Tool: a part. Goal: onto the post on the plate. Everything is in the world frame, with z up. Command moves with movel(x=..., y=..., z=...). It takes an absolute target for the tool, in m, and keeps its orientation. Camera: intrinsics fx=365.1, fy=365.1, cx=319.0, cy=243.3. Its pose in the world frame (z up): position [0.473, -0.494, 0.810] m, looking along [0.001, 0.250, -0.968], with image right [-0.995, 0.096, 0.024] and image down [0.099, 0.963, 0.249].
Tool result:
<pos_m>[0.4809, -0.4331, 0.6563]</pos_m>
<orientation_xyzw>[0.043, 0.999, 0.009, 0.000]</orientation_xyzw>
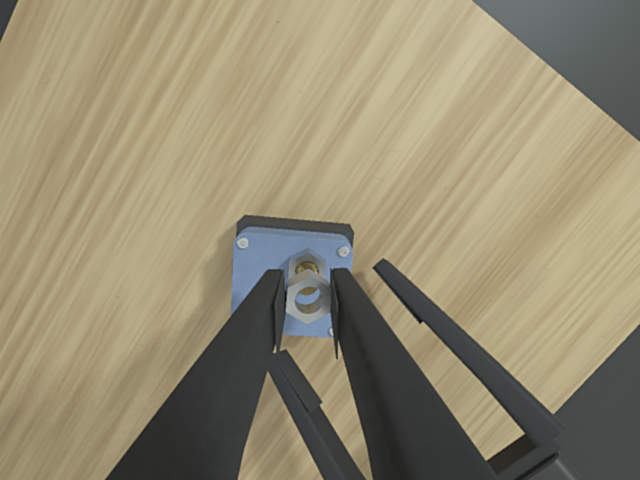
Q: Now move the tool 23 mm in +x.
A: movel(x=0.5039, y=-0.4331, z=0.6563)
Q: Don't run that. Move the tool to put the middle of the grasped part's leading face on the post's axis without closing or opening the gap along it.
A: movel(x=0.4808, y=-0.4331, z=0.6563)
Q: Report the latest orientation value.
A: [0.043, 0.999, 0.009, 0.000]
